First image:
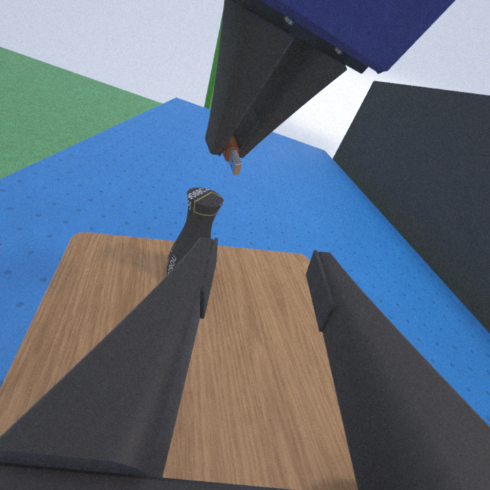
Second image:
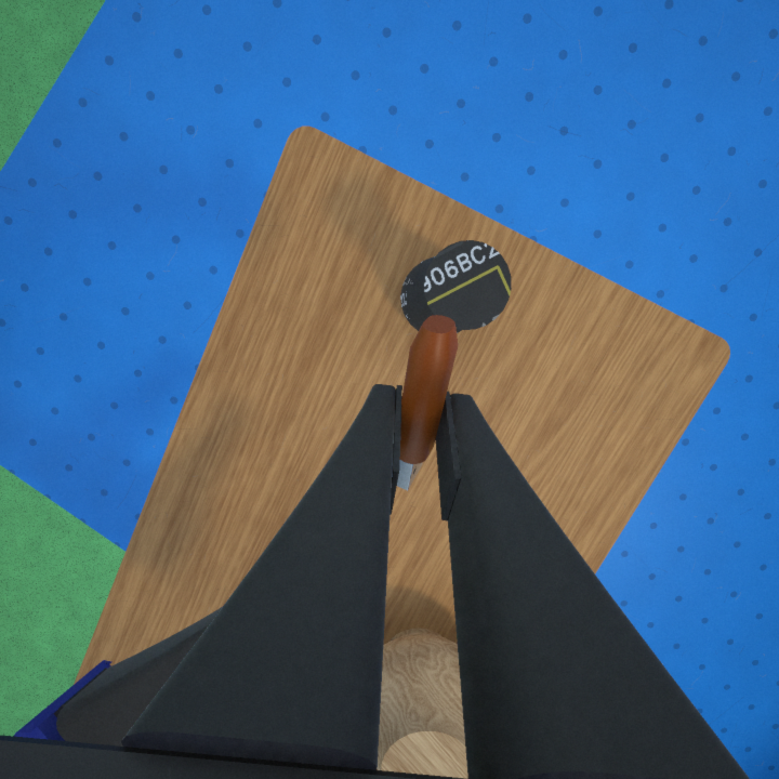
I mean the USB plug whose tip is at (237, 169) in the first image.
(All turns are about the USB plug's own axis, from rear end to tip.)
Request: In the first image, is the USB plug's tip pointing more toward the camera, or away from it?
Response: Toward

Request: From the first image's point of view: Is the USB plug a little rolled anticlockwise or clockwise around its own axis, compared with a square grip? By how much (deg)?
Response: Anticlockwise, 23 deg
